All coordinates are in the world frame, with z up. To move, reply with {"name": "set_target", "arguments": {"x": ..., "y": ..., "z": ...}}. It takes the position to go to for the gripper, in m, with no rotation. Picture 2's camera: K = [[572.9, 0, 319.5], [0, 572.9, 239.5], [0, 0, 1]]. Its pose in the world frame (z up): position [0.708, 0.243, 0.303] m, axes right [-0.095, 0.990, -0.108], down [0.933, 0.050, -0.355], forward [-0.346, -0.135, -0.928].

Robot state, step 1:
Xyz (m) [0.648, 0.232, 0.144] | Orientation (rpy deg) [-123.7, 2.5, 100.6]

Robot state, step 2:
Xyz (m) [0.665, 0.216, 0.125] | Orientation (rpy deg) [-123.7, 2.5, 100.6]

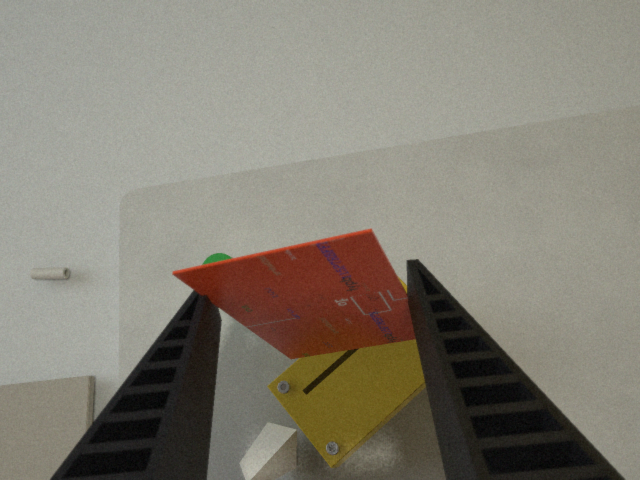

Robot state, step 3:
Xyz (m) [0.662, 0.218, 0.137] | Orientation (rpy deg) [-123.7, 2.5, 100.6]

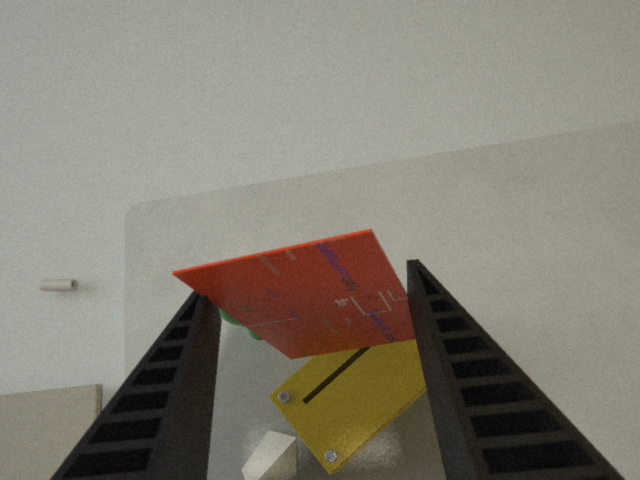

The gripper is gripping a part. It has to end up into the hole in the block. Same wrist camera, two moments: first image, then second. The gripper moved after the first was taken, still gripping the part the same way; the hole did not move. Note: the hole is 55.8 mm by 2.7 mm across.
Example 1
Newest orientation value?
[-123.7, 2.5, 100.6]
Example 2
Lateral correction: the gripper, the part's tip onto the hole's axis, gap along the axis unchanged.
{"name": "set_target", "arguments": {"x": 0.660, "y": 0.212, "z": 0.137}}
